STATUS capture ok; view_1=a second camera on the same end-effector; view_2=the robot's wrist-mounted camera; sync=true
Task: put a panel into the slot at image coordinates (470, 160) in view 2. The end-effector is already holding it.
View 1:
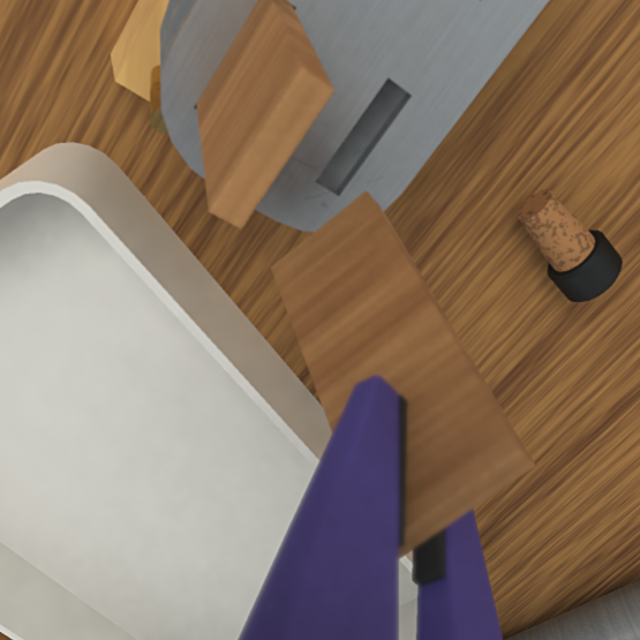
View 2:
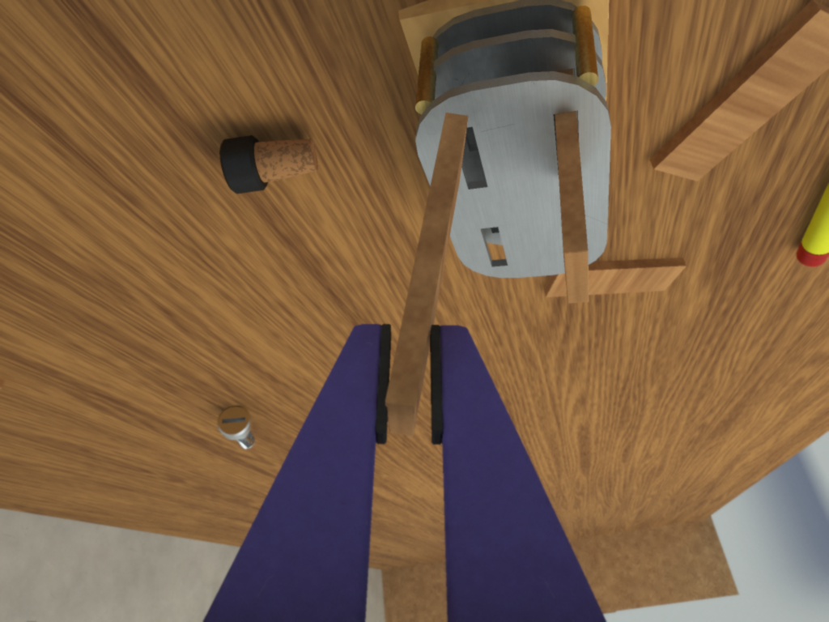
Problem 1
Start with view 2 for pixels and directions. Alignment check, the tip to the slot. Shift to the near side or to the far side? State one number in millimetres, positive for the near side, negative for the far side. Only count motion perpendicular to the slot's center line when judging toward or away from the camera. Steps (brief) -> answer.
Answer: View 2: tip at x=453, y=149, slot at x=470, y=160
View 1: tip at x=325, y=237, slot at x=362, y=139
Let g be the gap along the axis, d the offset away from view 2's camera, and s the offset to the right in view 2
s ≈ -4.7 mm
In view 2 it looks -2.6 mm out along the axis: 0.74 g + 0.67 d + 0.01 s = -2.6
In view 1 it looks -15.4 mm across the axis (right is positive): 0.97 d - 0.24 s = -15.4
Solving: g = 12.0 mm, d = -17.0 mm
=> -17.0
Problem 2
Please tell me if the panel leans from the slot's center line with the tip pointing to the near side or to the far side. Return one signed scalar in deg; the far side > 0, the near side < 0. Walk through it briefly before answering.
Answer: If it were straight, the panel would be seen about 47° from end-on
It's seen about 49° from end-on
Its rear end leans 49 - 47 = 2° to the far side, so its tip points to the near side
=> -2
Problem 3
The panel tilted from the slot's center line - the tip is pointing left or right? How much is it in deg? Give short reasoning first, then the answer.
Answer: Tip at x=453, y=149
50 mm back along its center line: x=418, y=330
If it were straight, that would be at x=444, y=330
The difference has a component of 26.4 px left
At about 4.71 px/mm, that's 26.4 / 4.71 = 5.6 mm
Its rear end leans asin(5.6 / 50) = 6° that way, so its tip points right
=> right, 6°
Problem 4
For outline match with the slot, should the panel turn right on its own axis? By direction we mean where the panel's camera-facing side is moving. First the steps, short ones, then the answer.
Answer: Across its tip, its midline runs from x=442, y=147 to x=463, y=151
Matched to the slot, that would run from x=443, y=150 to x=463, y=149
So it's rolled about 17° right
=> no
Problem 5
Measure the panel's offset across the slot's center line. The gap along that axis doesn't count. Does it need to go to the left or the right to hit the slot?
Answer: right
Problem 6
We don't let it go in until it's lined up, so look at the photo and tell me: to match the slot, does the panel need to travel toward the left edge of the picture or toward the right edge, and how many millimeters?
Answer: Toward the right edge, 4.7 mm
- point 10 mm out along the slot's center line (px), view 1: x=373, y=160
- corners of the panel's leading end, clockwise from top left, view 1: x=270, y=266, x=366, y=189, x=381, y=207, x=287, y=281
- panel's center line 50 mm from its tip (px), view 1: x=408, y=409
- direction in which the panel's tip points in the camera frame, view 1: [-0.35, -0.68, 0.65]
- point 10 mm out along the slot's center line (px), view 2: x=469, y=188
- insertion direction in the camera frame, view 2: [0.06, -0.89, 0.45]
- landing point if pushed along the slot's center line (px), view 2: x=455, y=114
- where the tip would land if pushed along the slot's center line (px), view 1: x=316, y=209
